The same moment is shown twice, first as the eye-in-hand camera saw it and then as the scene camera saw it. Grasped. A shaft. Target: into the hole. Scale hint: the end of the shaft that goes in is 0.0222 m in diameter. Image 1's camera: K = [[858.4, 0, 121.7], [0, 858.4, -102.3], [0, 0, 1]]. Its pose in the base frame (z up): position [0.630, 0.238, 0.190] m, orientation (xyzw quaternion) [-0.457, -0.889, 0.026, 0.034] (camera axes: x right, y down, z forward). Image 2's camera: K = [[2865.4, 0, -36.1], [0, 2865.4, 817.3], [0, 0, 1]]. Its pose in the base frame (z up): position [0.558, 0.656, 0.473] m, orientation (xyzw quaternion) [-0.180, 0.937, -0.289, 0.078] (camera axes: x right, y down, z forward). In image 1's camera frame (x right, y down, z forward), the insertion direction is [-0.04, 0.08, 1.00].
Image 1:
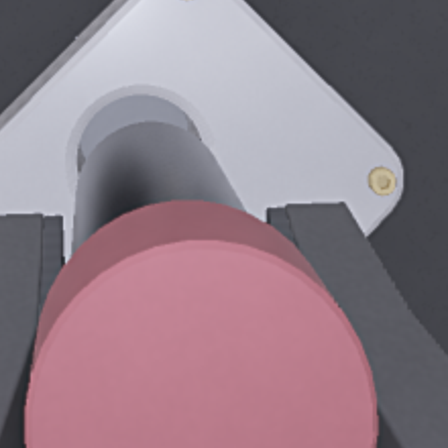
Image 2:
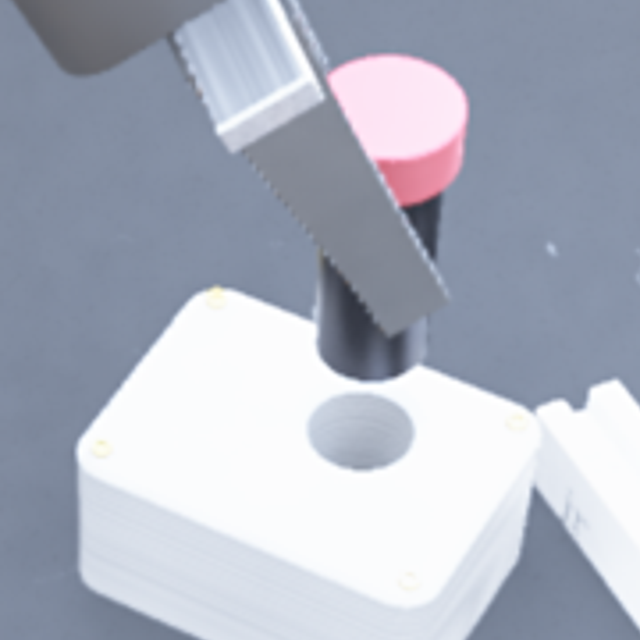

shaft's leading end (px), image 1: [151, 198]
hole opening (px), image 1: [141, 162]
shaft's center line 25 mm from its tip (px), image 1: [165, 259]
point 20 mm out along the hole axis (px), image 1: [149, 192]
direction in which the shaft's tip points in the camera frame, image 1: [-0.03, 0.06, 1.00]
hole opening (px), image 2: [361, 424]
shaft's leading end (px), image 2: [370, 343]
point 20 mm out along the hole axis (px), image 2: [368, 355]
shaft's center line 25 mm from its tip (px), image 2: [377, 249]
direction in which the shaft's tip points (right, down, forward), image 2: [0.06, 0.57, 0.82]
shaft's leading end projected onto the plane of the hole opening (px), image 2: [361, 424]
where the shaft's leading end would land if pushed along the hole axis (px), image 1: [141, 161]

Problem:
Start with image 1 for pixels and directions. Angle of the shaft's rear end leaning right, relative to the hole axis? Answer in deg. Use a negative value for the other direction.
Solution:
0

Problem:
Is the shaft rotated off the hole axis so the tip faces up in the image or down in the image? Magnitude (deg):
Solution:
1° up

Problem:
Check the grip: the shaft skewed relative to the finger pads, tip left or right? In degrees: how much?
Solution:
0°

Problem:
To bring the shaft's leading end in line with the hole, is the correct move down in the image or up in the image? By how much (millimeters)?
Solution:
0.1 mm down
